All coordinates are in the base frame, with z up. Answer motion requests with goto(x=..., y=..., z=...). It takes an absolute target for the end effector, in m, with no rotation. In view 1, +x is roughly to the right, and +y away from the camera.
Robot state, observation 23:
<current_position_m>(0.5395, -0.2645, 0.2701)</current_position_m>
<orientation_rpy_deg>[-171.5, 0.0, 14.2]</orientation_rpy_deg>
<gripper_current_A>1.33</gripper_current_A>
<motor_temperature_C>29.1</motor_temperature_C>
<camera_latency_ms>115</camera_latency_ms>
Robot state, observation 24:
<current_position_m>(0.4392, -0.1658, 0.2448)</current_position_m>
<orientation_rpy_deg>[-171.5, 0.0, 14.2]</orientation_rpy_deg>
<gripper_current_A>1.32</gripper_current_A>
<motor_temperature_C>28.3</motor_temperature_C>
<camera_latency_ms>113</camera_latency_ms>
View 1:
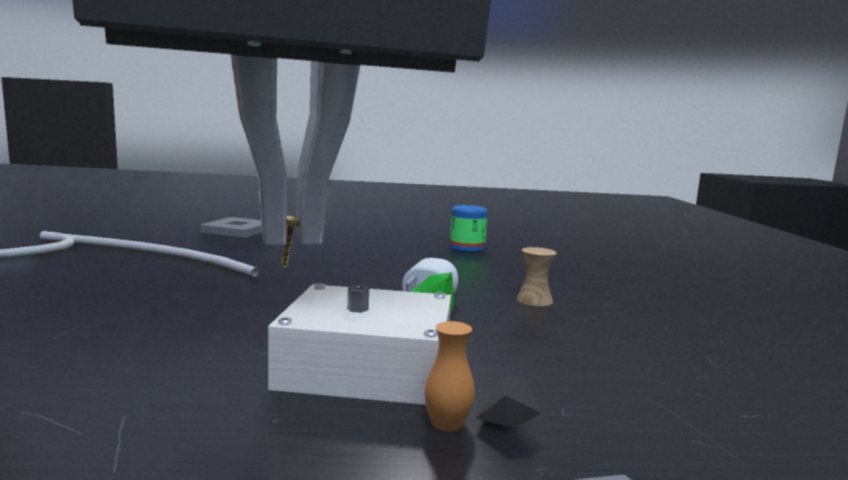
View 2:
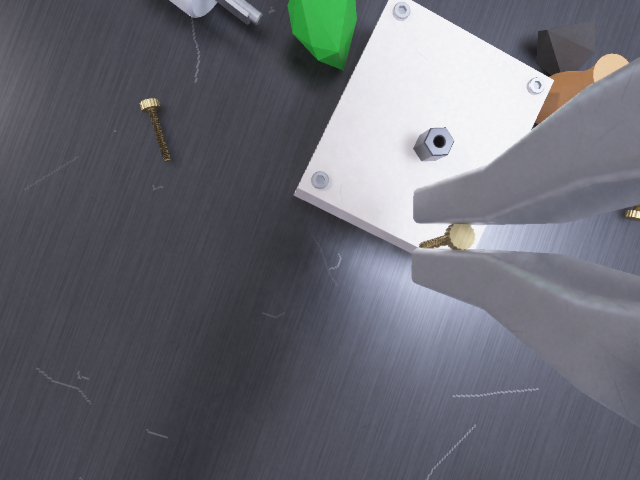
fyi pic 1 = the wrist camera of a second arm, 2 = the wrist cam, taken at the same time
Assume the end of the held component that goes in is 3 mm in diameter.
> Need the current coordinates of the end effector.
(0.4392, -0.1658, 0.2448)

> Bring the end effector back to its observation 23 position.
goto(x=0.5395, y=-0.2645, z=0.2701)

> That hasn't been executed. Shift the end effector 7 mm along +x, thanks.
goto(x=0.4462, y=-0.1658, z=0.2448)
